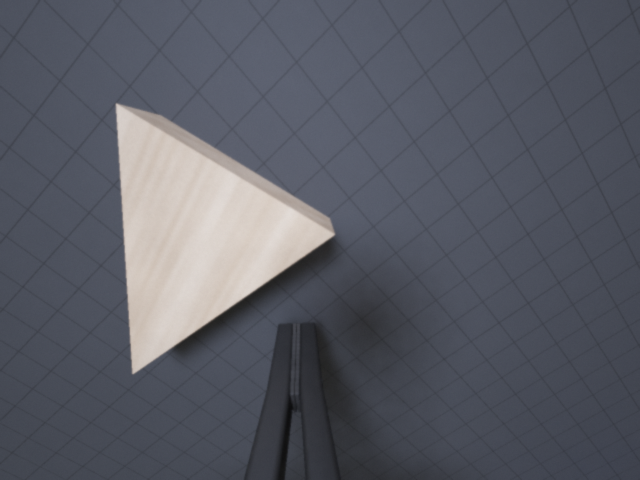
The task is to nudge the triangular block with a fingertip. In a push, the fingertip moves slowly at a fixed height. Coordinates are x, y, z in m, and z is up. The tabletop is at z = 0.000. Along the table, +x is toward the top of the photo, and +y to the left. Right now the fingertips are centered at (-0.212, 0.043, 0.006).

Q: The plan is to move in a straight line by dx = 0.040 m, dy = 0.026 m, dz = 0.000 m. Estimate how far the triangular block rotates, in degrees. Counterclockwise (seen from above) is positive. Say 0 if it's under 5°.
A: 0
